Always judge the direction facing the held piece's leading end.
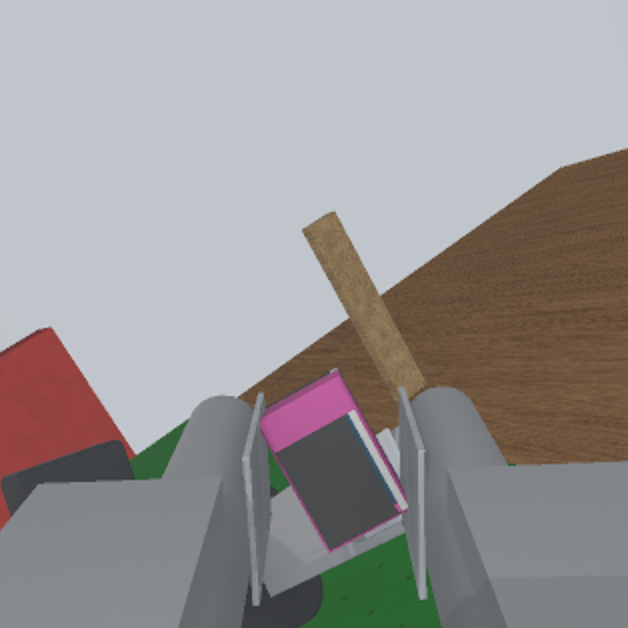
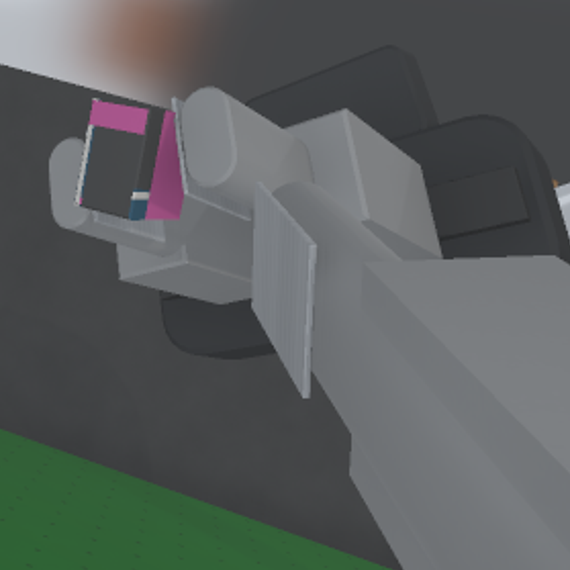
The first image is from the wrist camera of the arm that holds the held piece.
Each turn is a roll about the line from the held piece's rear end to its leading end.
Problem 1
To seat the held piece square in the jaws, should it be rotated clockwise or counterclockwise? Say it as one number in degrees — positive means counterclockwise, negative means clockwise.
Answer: 26.8

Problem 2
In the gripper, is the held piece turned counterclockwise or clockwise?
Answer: clockwise
